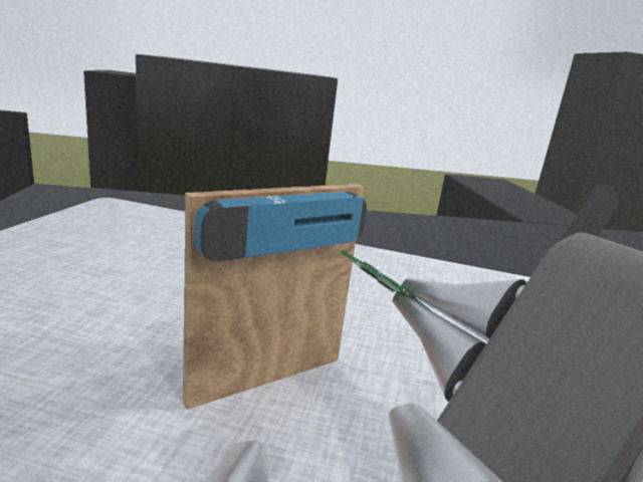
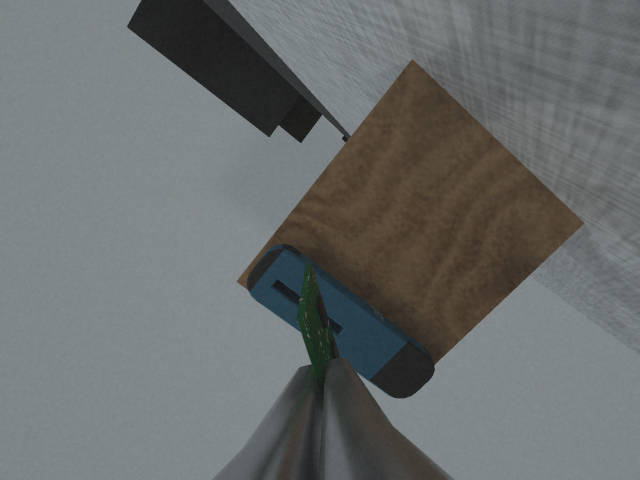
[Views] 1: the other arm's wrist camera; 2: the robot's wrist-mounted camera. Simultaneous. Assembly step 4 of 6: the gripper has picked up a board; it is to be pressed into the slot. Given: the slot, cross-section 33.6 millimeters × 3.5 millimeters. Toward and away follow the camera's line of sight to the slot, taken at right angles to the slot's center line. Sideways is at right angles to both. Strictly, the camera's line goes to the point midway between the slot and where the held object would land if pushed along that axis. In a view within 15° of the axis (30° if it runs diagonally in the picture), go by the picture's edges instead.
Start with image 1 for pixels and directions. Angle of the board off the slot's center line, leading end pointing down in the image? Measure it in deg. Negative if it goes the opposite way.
0

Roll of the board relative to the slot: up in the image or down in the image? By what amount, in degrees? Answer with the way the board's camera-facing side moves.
35° up

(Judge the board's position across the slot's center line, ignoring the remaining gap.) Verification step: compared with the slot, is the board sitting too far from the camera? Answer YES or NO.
YES
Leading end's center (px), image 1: [361, 266]
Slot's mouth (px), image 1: [324, 220]
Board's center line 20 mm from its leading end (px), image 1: [391, 284]
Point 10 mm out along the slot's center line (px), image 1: [337, 227]
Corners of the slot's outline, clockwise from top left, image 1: [295, 219], [352, 214], [351, 220], [294, 227]
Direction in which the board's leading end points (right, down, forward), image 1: [-0.57, -0.34, 0.75]
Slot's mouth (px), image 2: [308, 308]
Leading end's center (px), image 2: [323, 309]
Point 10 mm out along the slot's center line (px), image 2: [307, 321]
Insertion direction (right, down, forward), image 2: [0.01, -0.26, 0.97]
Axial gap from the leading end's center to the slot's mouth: 26 mm
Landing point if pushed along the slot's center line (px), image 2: [323, 277]
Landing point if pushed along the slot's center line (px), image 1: [327, 245]

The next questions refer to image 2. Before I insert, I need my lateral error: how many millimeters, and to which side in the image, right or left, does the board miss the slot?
5 mm, right
